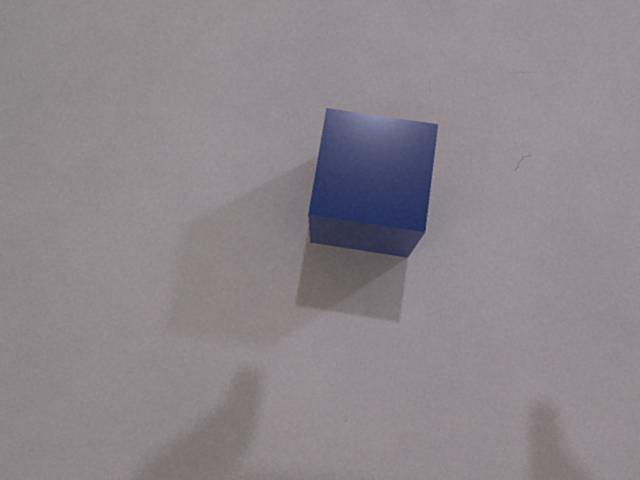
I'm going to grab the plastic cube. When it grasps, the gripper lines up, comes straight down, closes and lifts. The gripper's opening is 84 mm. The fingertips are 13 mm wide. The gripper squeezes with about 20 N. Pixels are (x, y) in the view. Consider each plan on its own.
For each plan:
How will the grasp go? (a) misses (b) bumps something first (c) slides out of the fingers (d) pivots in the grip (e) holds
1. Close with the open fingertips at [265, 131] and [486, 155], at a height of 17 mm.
e
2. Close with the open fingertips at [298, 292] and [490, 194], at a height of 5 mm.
c
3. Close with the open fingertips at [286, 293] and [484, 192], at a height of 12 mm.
c
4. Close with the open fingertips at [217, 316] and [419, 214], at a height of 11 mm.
b
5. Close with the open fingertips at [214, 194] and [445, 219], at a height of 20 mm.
e
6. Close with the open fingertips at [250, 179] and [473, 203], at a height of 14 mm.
e
